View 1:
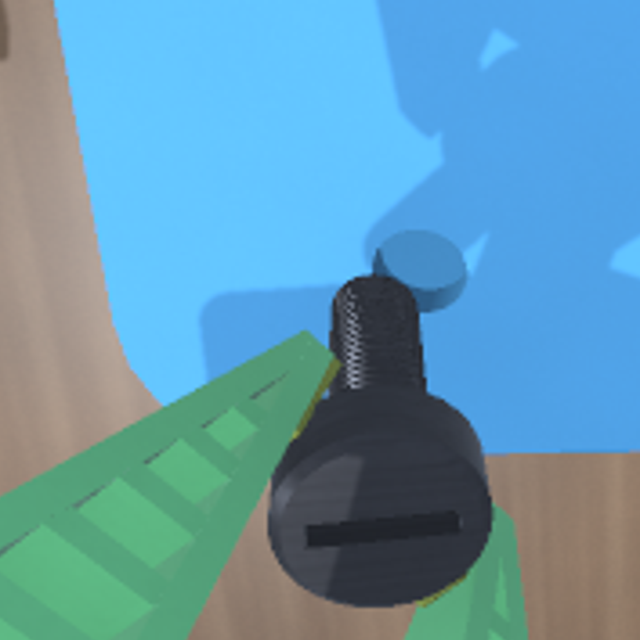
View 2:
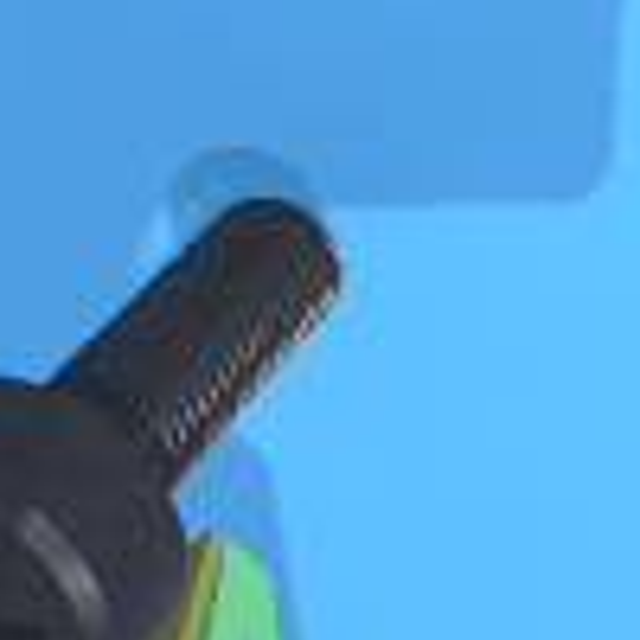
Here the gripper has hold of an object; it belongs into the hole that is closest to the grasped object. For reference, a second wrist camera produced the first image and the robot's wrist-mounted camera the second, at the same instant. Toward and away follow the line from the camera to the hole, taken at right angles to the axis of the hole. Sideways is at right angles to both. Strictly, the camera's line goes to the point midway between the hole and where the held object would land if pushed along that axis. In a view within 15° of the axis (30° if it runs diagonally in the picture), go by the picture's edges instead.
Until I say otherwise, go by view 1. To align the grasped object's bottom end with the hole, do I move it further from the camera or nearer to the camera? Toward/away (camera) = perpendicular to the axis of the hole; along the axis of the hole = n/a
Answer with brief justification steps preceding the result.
View 1: tip at (374, 309), hole at (420, 271)
View 2: tip at (277, 259), hole at (245, 218)
Let g be the gap along the axis, d the offset away from view 1's camera, and s the offset to the right in view 1
s ≈ -3.8 mm
In view 1 it looks 5.9 mm out along the axis: 0.4 g + 0.92 d + 0.03 s = 5.9
In view 2 it looks 1.4 mm out along the axis: 0.47 g - 0.87 d + 0.16 s = 1.4
Solving: g = 9.1 mm, d = 2.6 mm
So: nearer
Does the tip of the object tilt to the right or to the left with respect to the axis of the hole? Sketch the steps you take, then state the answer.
Tip at (374, 309)
30 mm back along its center line: (379, 433)
If it were straight, that would be at (333, 433)
The difference has a component of 44.9 px to the right
At about 10.68 px/mm, that's 44.9 / 10.68 = 4.2 mm
Its back end leans asin(4.2 / 30) = 8° that way, so its tip points to the left
So: left
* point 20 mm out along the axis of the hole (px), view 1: (401, 339)
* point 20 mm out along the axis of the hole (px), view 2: (171, 341)
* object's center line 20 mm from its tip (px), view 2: (154, 388)
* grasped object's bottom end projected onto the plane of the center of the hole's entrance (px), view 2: (305, 207)
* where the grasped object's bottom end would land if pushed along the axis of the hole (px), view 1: (384, 280)
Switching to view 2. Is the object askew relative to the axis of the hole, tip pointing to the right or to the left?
right
